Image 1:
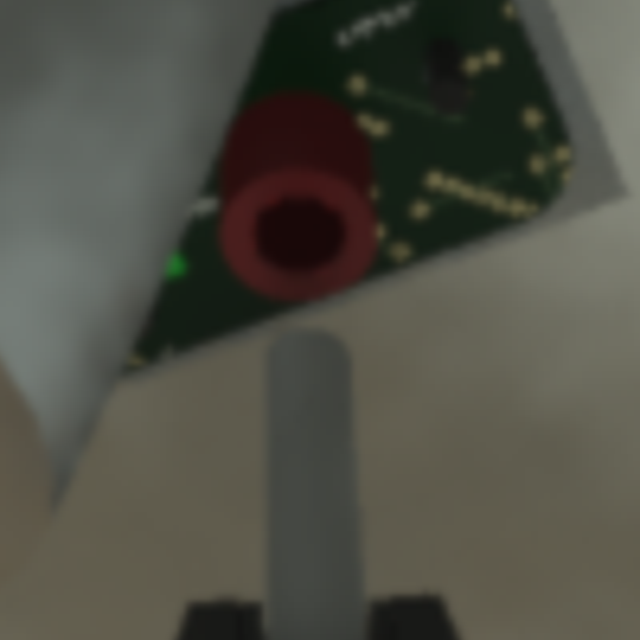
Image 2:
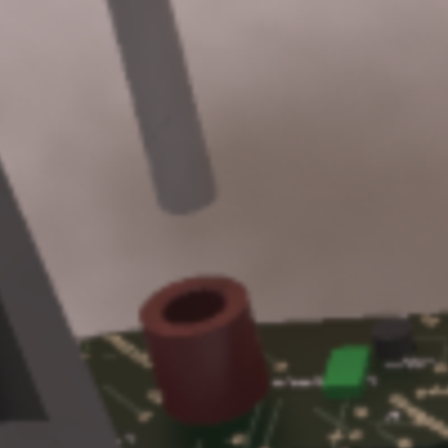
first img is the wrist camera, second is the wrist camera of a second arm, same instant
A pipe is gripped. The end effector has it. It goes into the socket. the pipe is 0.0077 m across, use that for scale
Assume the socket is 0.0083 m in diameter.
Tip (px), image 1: (307, 363)
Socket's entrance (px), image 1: (299, 237)
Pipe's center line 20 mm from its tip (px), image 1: (313, 515)
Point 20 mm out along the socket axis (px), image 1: (303, 373)
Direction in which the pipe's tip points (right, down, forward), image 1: [-0.09, -0.71, 0.70]
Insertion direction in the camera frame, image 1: [-0.09, -0.71, 0.70]
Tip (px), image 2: (188, 199)
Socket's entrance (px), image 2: (193, 305)
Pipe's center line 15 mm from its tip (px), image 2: (162, 94)
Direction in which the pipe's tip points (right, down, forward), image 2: [0.25, 0.90, 0.36]
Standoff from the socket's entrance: 13.0 mm
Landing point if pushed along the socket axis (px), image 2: (210, 287)
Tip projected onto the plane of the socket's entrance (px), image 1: (305, 276)
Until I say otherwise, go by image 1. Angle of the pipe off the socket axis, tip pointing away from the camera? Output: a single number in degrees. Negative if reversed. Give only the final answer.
0
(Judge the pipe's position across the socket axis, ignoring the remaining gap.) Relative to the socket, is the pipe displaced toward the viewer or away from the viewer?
Away from the viewer
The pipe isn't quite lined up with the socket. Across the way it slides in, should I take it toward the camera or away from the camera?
toward
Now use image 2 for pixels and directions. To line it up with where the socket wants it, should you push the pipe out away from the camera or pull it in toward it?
Pull in
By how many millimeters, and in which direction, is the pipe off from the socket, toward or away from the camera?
3.4 mm away from the camera
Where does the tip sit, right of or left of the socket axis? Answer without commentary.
Right
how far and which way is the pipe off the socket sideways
2.7 mm right
